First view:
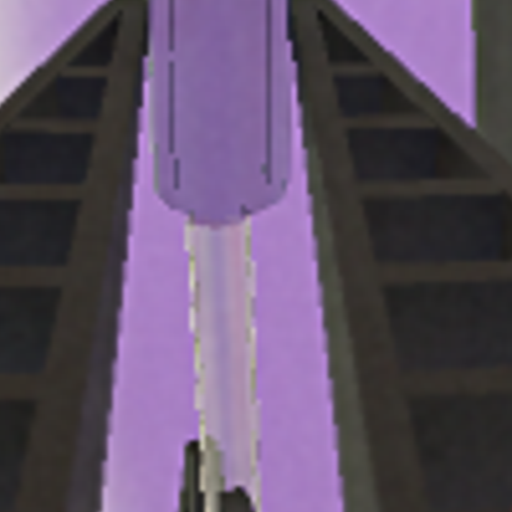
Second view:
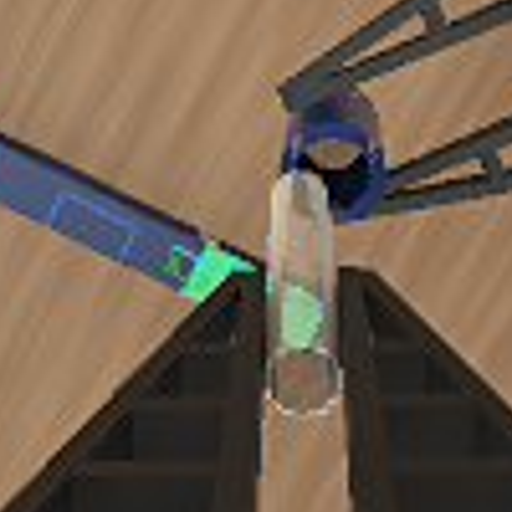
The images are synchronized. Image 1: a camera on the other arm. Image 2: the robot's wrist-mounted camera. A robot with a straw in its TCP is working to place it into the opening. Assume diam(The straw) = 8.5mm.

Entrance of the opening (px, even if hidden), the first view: [220, 182]
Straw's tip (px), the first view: [217, 211]
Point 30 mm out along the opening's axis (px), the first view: [221, 365]
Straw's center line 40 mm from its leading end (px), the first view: [229, 440]
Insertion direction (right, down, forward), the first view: [-0.03, -0.93, -0.36]
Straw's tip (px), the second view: [299, 197]
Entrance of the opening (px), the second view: [332, 175]
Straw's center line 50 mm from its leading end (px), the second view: [301, 310]
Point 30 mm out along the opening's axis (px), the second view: [330, 225]
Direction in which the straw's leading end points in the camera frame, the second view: [0.02, -0.24, 0.97]
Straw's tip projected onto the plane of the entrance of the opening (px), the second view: [301, 184]
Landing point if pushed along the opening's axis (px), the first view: [217, 160]
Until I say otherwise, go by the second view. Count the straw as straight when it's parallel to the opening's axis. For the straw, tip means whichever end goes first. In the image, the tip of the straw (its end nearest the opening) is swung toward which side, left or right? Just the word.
left
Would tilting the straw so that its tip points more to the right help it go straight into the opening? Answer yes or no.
yes
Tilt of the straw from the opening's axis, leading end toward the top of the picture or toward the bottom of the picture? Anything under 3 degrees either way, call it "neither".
neither
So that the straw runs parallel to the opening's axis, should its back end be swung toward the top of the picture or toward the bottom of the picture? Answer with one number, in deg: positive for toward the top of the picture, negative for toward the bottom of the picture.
+1
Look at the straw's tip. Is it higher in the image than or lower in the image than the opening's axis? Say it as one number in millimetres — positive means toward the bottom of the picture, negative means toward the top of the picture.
+1.7
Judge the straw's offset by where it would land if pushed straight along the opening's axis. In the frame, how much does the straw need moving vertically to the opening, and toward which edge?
1.7 mm, toward the top edge
